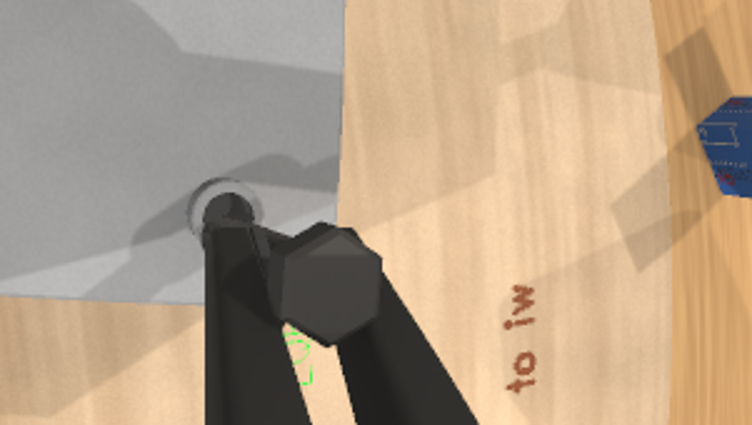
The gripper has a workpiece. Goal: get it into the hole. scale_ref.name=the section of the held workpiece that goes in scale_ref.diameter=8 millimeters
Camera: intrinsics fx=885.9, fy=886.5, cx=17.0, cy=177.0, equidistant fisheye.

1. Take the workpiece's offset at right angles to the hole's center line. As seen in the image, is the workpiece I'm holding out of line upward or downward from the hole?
downward
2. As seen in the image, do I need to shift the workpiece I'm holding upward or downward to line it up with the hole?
upward
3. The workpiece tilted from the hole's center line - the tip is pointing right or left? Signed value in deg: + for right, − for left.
-9
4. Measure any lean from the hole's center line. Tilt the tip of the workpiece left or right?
Right
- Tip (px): x=222, y=238
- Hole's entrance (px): x=228, y=218
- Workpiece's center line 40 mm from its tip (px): x=314, y=279
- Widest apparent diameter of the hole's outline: 52 px
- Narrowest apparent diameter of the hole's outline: 51 px
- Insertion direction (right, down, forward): [0.10, -0.07, 0.99]
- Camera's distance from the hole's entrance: 14.8 cm
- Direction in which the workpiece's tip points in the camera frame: [-0.05, -0.06, 1.00]
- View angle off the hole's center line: 10 deg
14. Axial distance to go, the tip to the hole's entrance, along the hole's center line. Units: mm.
Can't tell exactly when looking along the axis: roughly 0 to 7 mm. A side view would settle it.
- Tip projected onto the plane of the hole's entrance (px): x=221, y=236
